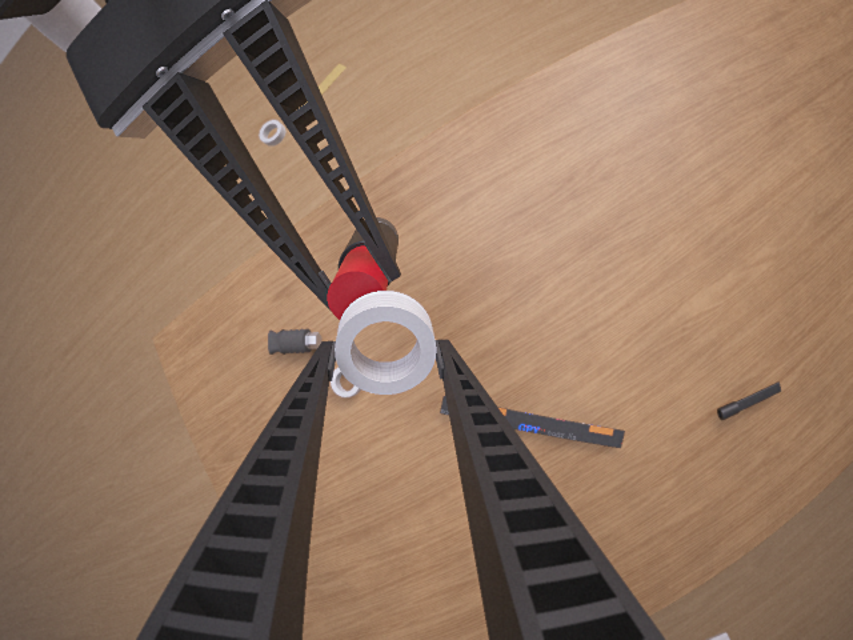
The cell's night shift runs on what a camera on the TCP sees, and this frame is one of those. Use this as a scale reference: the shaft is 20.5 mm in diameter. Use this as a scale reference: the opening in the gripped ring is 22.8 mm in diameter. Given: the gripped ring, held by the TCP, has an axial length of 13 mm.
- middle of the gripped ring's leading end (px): (385, 334)

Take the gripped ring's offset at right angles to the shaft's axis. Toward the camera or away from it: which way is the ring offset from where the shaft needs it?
Away

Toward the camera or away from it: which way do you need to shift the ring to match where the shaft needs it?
Toward
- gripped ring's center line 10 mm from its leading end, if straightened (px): (383, 347)
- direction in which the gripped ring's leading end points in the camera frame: [-0.08, -0.42, 0.90]
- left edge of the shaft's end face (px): (327, 293)
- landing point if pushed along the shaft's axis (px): (385, 329)
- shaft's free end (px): (355, 299)
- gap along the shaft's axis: 0.40 cm
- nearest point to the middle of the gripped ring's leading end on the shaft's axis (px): (354, 303)

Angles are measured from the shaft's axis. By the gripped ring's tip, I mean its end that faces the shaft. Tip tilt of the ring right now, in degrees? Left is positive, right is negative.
+4°
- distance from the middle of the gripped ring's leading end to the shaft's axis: 1.56 cm
